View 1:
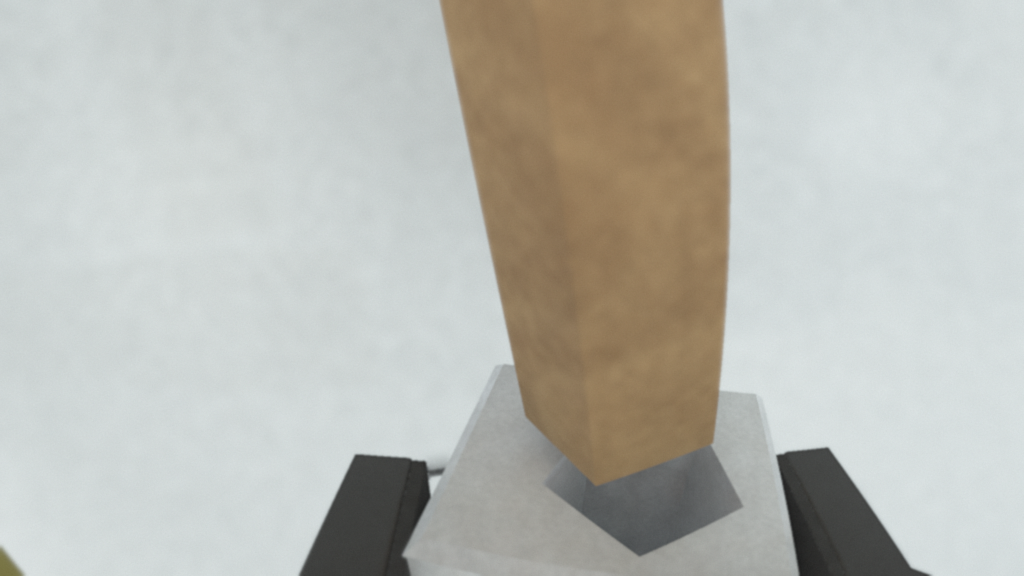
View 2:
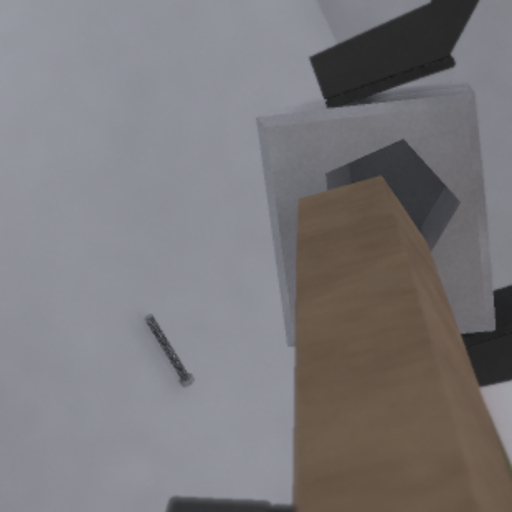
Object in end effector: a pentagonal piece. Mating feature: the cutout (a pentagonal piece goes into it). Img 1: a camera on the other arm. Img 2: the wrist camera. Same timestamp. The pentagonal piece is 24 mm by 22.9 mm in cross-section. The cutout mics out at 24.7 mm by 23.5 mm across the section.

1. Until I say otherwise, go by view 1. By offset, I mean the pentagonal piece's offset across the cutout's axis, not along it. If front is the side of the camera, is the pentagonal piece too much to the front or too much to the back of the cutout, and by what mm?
Too much to the back, 6 mm.

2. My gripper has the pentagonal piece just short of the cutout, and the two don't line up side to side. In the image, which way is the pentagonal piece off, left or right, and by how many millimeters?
Left, 4 mm

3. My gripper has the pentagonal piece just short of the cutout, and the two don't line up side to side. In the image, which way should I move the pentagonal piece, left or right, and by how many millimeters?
Right, 4 mm

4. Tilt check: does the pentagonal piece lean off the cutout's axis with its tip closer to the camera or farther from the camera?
Farther

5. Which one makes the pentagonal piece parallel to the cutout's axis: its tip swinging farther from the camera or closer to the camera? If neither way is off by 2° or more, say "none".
Closer

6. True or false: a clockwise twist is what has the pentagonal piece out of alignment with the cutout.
True

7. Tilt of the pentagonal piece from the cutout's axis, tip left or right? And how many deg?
8° right

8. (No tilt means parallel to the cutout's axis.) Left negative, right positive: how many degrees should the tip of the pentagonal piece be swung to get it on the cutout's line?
-8°
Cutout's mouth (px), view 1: (645, 474)
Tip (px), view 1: (623, 408)
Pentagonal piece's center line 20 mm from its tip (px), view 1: (614, 273)
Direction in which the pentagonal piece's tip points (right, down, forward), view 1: [0.16, 0.85, 0.50]
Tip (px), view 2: (355, 240)
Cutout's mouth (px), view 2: (388, 209)
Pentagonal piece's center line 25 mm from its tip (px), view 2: (365, 301)
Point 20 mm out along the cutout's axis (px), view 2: (382, 234)
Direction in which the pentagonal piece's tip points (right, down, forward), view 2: [0.03, -0.32, 0.95]
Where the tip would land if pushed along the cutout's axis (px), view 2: (357, 234)
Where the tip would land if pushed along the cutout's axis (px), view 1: (618, 439)
